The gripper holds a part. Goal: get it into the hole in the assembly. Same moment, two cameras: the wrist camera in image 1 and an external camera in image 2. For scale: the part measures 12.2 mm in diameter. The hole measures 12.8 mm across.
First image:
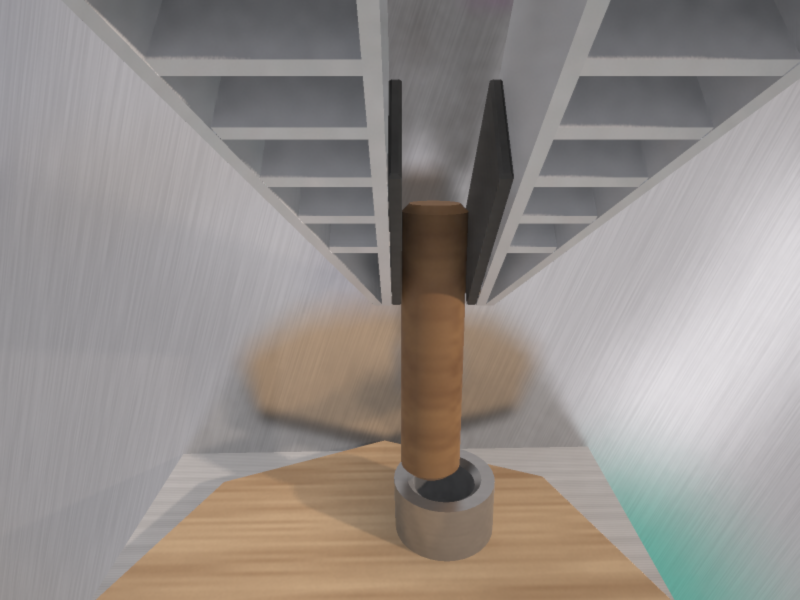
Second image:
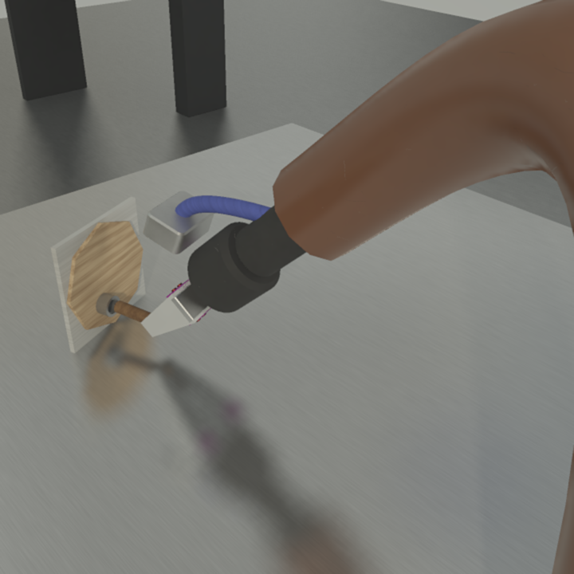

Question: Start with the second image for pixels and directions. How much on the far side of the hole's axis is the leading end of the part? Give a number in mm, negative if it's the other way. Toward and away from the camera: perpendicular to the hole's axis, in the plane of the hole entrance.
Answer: 2.5

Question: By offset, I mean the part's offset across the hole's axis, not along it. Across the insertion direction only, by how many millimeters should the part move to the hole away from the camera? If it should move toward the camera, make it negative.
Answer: -2.5 mm

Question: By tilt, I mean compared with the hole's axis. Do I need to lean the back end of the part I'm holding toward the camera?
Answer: Yes.

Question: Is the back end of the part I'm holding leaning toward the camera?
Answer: No.

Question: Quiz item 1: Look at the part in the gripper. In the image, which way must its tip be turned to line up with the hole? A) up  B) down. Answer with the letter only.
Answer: B

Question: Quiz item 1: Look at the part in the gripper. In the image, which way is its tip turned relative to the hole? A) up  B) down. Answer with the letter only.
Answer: A
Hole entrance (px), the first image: (444, 476)
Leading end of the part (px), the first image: (430, 467)
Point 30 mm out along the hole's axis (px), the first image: (445, 345)
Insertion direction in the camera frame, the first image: [0.02, 0.94, 0.33]
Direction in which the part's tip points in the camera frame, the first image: [0.00, 0.96, 0.27]
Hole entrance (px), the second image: (113, 306)
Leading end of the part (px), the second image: (117, 305)
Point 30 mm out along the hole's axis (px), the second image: (139, 314)
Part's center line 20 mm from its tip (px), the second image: (134, 312)
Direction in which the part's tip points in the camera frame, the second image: [-0.89, -0.31, 0.33]
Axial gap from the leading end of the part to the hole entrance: 2.1 mm
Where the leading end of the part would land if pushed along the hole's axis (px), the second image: (115, 305)
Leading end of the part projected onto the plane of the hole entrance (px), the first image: (430, 475)
